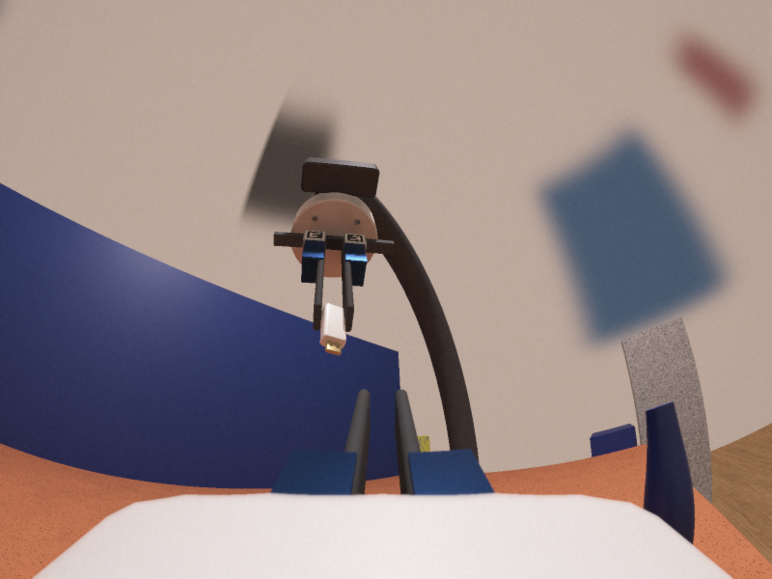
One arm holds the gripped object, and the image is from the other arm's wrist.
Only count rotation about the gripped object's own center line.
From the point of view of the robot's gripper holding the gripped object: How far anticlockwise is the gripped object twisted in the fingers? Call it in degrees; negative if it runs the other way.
18

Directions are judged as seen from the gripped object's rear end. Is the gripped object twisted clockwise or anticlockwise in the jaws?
Anticlockwise

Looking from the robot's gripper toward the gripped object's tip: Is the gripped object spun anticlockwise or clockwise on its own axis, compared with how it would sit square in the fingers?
Anticlockwise
